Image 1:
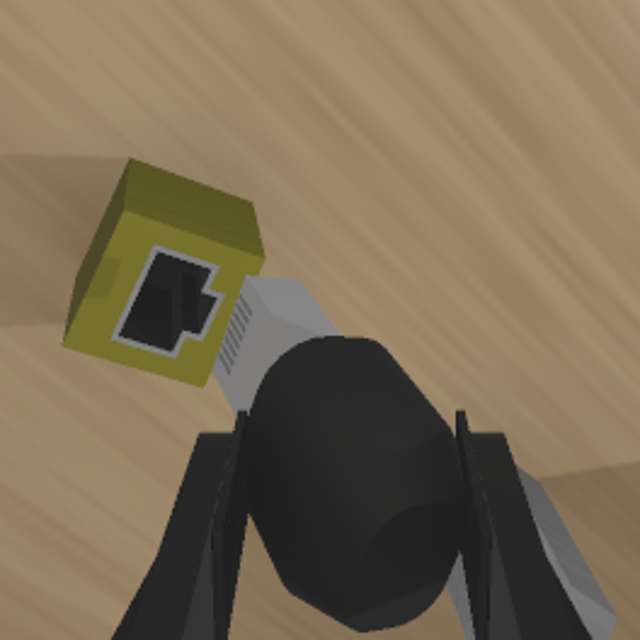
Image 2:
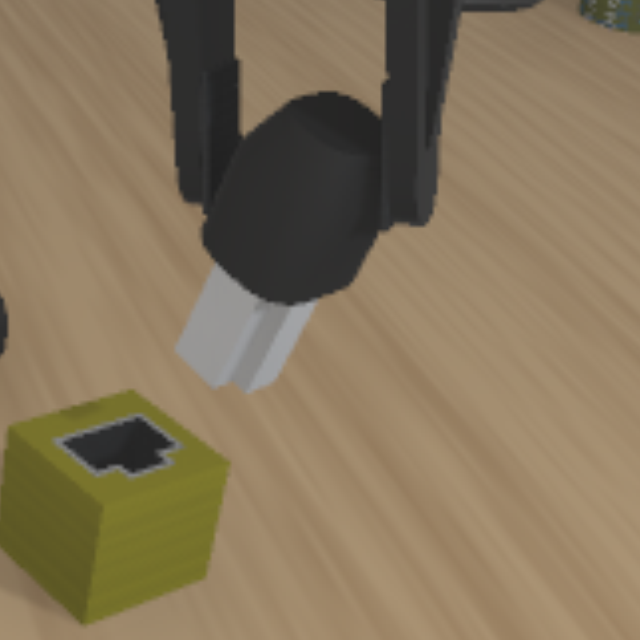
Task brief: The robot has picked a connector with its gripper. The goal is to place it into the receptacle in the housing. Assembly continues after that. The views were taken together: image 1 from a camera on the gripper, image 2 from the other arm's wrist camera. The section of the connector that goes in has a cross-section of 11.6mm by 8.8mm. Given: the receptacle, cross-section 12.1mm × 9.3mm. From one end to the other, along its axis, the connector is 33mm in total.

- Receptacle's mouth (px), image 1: (165, 302)
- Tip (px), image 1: (255, 323)
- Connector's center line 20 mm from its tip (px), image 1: (335, 450)
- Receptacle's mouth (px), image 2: (118, 443)
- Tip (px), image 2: (226, 357)
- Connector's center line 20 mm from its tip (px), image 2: (295, 220)
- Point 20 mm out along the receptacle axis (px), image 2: (141, 291)
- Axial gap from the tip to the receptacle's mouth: 0.013 m
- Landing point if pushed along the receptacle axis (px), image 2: (208, 456)
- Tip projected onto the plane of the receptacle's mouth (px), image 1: (244, 264)

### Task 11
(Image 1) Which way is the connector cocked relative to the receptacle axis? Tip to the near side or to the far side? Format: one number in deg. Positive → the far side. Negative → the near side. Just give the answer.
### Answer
-6

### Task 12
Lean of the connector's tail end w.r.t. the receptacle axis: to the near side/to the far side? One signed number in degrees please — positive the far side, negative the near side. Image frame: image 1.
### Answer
6

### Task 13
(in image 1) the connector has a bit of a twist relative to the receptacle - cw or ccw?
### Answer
ccw

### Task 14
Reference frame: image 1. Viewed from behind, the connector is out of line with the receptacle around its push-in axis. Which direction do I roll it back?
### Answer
Clockwise

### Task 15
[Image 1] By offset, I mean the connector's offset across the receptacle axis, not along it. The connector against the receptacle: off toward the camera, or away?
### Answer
toward the camera

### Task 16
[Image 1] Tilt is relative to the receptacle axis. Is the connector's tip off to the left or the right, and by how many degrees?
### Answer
The left, 15°

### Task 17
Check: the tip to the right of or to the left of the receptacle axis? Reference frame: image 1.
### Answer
Right

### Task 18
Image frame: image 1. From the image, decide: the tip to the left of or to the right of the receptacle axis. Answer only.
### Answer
Right
